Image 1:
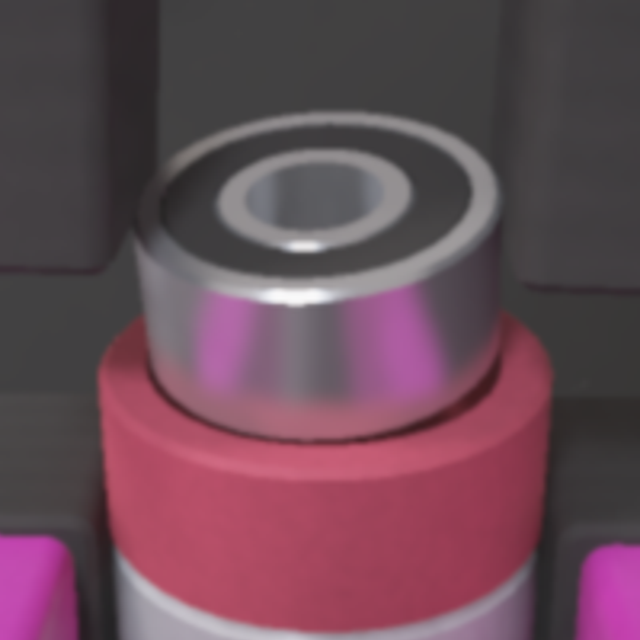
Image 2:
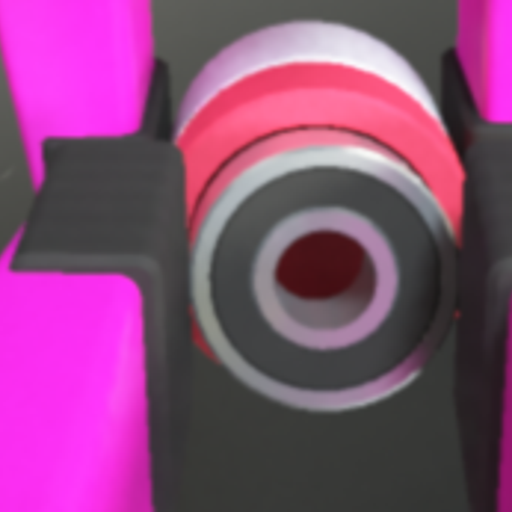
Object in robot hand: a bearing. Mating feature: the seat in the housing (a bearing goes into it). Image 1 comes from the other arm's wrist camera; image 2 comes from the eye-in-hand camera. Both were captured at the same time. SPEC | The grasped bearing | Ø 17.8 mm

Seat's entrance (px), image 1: [322, 357]
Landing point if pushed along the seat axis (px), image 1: [322, 357]
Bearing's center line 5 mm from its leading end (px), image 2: [321, 270]
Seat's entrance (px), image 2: [315, 247]
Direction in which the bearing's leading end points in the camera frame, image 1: [0.11, 0.80, 0.60]
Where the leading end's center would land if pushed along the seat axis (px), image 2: [315, 247]
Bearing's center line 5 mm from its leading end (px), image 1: [317, 248]
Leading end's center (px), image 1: [322, 332]
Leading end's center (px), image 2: [315, 254]
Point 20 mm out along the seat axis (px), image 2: [326, 364]
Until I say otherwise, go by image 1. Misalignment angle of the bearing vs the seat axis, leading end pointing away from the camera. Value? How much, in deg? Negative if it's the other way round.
8.0
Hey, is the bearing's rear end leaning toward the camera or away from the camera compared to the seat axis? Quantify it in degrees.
8.0° toward
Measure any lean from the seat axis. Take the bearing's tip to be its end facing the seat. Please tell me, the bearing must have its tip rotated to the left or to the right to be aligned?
To the left.
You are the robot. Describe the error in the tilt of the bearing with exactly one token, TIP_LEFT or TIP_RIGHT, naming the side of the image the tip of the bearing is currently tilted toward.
TIP_RIGHT
